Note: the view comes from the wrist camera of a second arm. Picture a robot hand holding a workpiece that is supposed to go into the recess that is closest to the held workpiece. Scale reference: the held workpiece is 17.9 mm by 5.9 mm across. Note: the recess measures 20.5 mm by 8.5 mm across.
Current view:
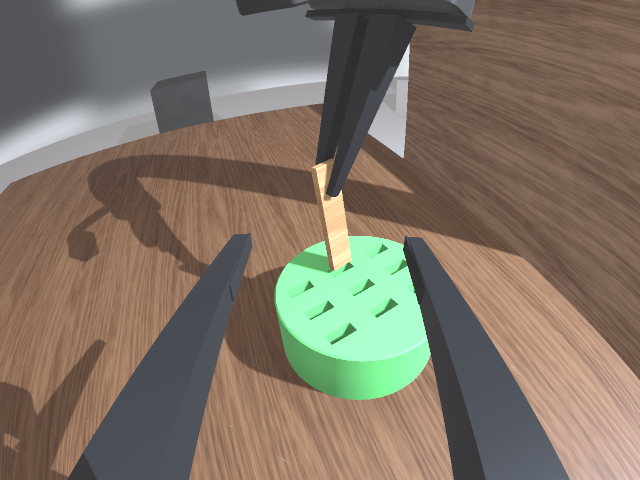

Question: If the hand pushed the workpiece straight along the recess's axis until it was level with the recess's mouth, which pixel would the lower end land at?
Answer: (340, 268)

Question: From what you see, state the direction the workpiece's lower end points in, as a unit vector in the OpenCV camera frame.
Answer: [0.16, 0.81, 0.57]

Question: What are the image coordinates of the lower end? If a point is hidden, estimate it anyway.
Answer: (340, 264)

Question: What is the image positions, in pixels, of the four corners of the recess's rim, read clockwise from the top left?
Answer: (327, 271), (347, 260), (354, 266), (333, 277)

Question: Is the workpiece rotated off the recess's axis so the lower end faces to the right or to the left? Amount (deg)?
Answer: 7° right

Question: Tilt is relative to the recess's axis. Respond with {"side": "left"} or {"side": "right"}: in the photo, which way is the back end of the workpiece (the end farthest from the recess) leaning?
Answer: {"side": "left"}

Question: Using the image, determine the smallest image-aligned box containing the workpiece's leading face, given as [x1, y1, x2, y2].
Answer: [331, 258, 350, 271]

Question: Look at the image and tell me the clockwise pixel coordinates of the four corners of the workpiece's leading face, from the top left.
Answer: (331, 269), (346, 258), (350, 261), (334, 271)

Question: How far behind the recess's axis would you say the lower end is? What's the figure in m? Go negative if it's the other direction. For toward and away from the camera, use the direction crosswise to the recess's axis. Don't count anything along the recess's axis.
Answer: 0.001

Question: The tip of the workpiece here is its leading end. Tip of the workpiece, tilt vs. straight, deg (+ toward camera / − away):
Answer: 2°

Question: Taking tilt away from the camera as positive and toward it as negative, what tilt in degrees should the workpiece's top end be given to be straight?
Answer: -2°

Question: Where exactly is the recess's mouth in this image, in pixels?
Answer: (340, 268)
